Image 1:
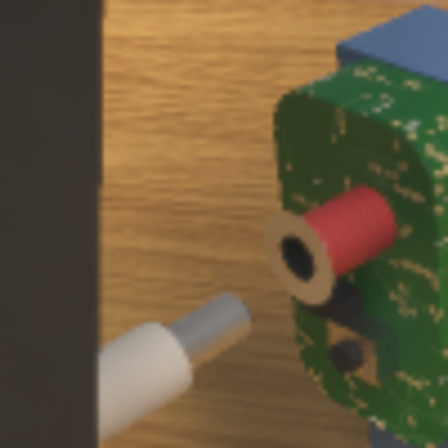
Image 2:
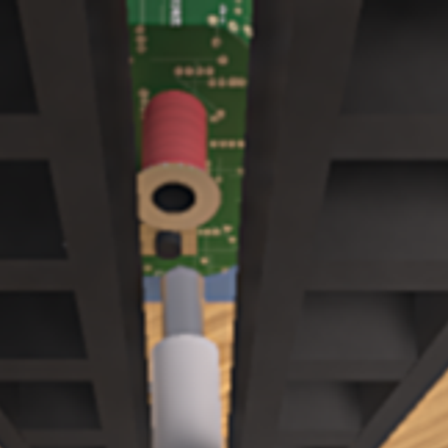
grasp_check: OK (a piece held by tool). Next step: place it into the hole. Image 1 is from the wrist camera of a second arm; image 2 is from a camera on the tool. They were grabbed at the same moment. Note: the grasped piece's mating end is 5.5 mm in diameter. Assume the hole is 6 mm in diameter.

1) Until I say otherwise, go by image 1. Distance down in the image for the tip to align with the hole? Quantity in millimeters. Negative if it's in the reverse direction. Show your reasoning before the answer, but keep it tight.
Tip at (240, 311), hole at (297, 257)
Gap along the axis ≈ 9.9 mm
Pushed straight in, it lands at (305, 275)
Its miss has a component of 18.9 px down in the image
Scale that way ≈ 8.62 px/mm
Offset = 18.9 / 8.62 = 2.2 mm
Final answer: -2.2
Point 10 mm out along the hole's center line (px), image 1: (231, 293)
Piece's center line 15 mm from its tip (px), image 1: (135, 374)
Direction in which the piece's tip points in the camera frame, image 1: [0.67, -0.41, 0.62]
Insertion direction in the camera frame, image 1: [0.70, -0.39, 0.60]
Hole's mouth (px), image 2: (173, 198)
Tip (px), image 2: (181, 276)
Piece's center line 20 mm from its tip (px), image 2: (186, 420)
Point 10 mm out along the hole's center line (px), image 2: (173, 266)
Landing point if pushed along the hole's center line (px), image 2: (181, 209)
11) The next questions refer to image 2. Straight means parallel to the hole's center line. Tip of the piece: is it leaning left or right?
Left.
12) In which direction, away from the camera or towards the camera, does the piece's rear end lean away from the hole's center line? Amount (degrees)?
Away, 1°
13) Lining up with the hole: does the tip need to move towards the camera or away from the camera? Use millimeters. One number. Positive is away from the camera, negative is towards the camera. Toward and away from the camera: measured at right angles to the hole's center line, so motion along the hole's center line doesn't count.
-2.0
